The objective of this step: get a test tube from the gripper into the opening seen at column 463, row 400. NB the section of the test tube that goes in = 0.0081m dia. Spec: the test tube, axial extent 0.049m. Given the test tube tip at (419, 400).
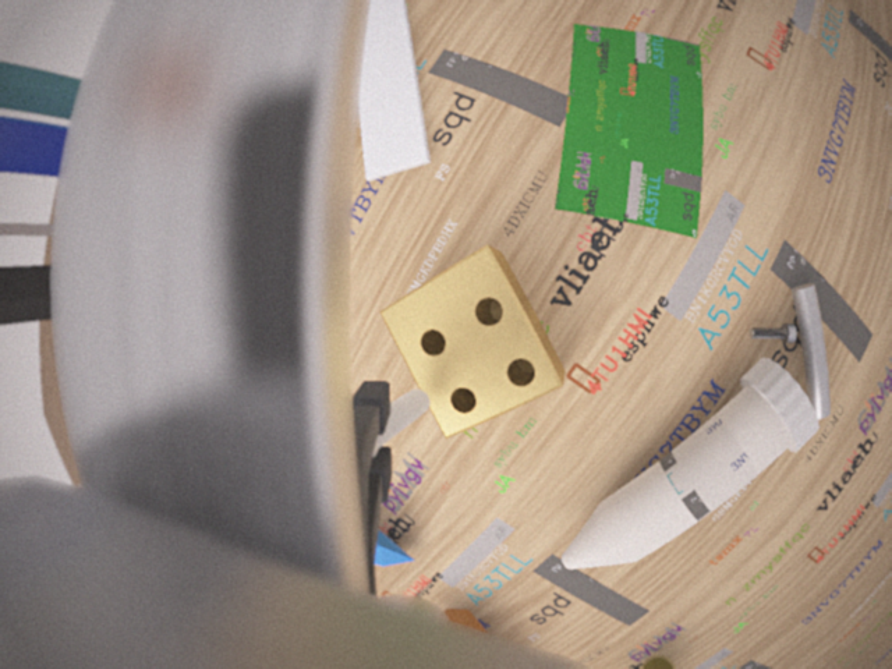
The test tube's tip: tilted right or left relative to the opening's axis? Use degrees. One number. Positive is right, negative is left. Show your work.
Tip at (419, 400)
20 mm back along its center line: (391, 419)
If it were straight, that would be at (390, 419)
The difference has a component of 1.3 px right
At about 3.28 px/mm, that's 1.3 / 3.28 = 0.4 mm
Its rear end leans asin(0.4 / 20) = 1° that way, so its tip points left
Final answer: -1
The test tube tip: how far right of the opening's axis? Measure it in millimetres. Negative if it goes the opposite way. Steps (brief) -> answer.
Tip at (419, 400), opening at (463, 400)
Gap along the axis ≈ 7.2 mm
Pushed straight in, it lands at (427, 395)
Its miss has a component of 36.0 px left
Scale that way ≈ 2.87 px/mm
Offset = 36.0 / 2.87 = 12.5 mm
Final answer: -12.5
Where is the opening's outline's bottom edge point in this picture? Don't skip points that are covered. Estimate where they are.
(463, 413)
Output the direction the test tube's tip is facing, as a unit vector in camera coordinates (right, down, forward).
[0.31, -0.10, 0.94]
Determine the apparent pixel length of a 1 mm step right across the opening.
3.0
